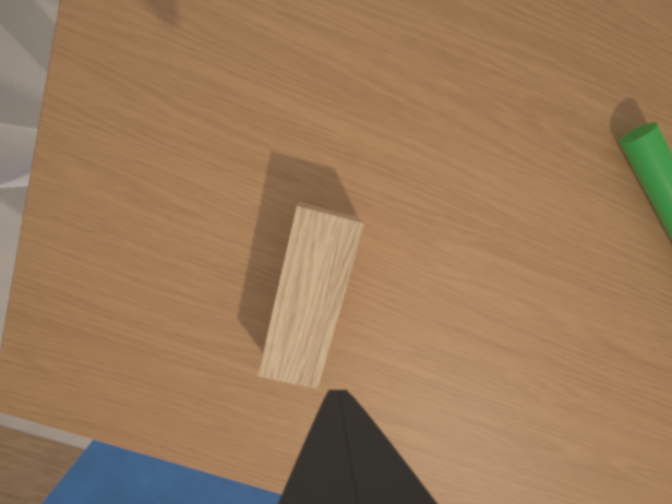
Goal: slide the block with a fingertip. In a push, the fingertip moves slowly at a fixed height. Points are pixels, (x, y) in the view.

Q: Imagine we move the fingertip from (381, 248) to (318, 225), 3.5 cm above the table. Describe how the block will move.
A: It slides, and turns counterclockwise by about 20° (seen from above).
